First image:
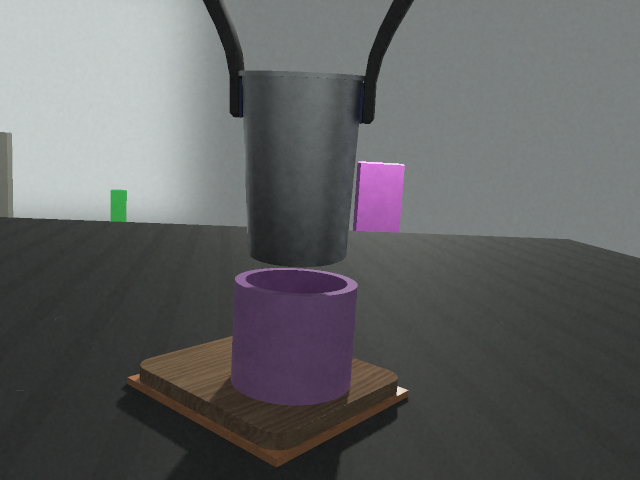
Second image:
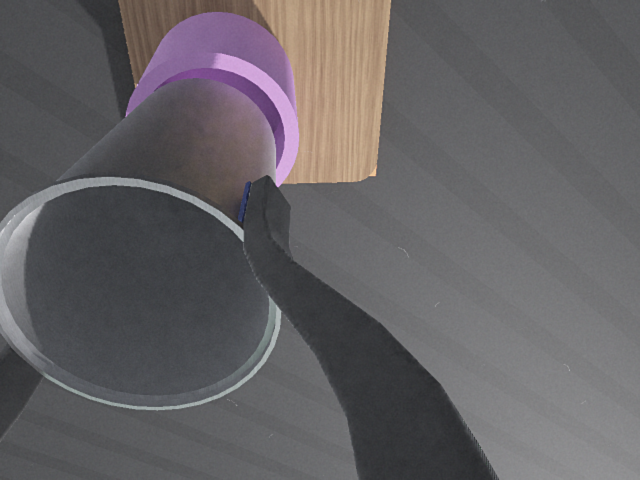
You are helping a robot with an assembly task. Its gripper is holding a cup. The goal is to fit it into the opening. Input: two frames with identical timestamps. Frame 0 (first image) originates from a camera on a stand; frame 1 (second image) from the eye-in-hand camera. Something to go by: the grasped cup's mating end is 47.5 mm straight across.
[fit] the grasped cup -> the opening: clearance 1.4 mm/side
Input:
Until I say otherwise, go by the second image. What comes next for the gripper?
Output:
Swing the cup's back end 4 degrees right and 4 degrees farther from the camera, pivoting on its tip. Shift the cup 2.4 mm right and 2.0 mm farther from the camera. Then slide it straight in.
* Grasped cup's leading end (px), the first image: (297,252)
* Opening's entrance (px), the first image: (296,280)
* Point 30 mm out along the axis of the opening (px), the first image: (300,220)
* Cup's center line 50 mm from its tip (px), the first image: (300,148)
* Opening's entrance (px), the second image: (213,138)
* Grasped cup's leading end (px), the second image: (203,150)
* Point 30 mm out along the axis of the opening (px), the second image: (205,181)
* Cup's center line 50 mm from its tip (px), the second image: (171,226)
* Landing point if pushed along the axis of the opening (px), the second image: (208,131)
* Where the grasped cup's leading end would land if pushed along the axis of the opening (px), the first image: (295,282)

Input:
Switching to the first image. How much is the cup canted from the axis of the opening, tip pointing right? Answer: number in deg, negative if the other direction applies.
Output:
1

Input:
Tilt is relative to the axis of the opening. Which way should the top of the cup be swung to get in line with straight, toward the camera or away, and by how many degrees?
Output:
Away from the camera, 6°

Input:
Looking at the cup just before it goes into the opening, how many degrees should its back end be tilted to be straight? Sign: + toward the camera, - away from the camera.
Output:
-6°
